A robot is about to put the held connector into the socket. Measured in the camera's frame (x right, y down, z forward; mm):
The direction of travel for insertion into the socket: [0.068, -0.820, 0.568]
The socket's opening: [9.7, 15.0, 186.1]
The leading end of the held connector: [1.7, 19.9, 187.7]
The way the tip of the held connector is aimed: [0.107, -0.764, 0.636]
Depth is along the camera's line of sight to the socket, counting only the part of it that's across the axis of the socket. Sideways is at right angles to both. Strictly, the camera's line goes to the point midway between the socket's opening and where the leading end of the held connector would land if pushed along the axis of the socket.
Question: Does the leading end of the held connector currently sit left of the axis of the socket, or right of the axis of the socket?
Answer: Left
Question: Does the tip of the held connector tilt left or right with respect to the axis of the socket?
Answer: Right
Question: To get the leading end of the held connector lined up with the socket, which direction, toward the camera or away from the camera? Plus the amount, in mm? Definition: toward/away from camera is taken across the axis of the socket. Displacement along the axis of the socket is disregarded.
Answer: Toward, 4.1 mm
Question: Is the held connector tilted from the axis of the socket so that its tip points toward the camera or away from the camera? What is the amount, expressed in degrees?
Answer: Away, 5 deg
